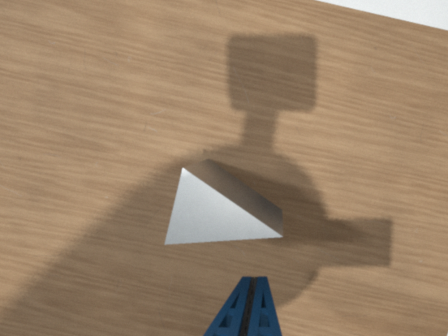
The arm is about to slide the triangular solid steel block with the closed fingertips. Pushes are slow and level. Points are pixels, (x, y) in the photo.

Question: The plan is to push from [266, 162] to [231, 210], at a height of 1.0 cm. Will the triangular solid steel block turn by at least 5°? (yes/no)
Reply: yes

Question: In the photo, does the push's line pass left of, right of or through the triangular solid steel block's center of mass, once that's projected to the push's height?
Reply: Right of it

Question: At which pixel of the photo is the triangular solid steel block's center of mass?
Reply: [220, 204]

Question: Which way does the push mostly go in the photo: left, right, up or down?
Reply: down
